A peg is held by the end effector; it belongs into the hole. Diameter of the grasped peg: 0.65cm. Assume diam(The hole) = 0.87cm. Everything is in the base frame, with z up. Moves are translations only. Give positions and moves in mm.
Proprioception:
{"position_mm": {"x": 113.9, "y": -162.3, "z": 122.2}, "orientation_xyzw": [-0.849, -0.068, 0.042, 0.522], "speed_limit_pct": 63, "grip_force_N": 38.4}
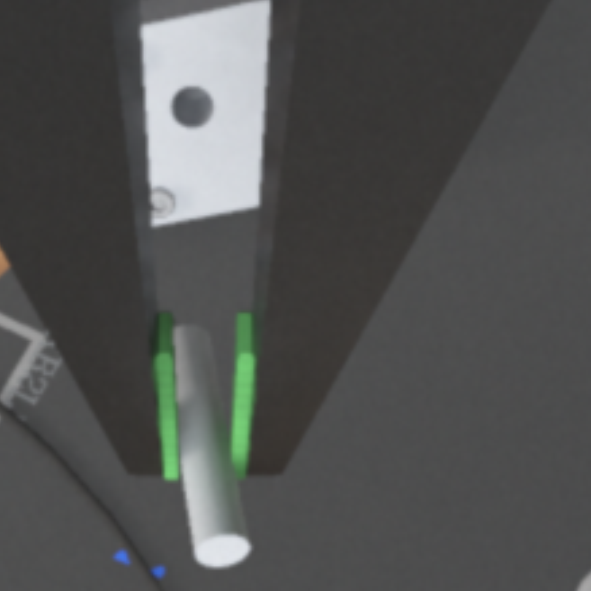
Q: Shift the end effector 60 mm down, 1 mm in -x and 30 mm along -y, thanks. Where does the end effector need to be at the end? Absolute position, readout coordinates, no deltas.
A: {"x": 112.9, "y": -192.3, "z": 62.2}
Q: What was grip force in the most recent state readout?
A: 38.4 N
